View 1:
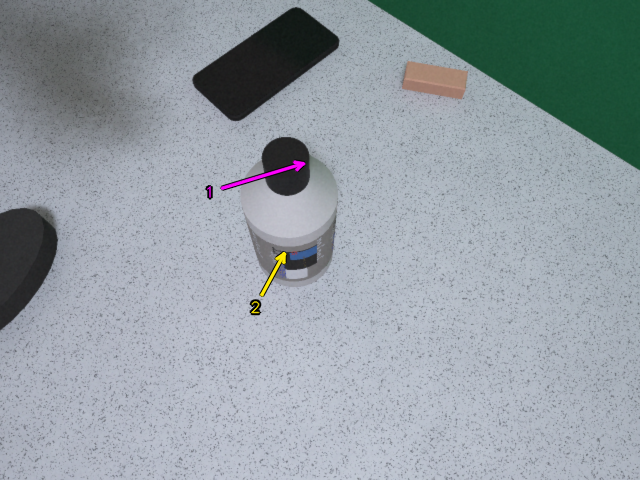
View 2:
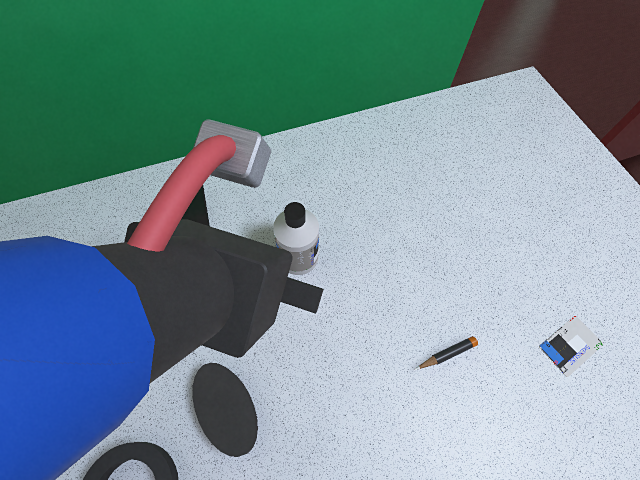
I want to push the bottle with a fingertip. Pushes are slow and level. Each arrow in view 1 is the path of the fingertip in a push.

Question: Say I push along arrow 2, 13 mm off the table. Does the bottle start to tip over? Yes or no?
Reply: No

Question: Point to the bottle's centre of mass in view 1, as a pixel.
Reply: [292, 220]
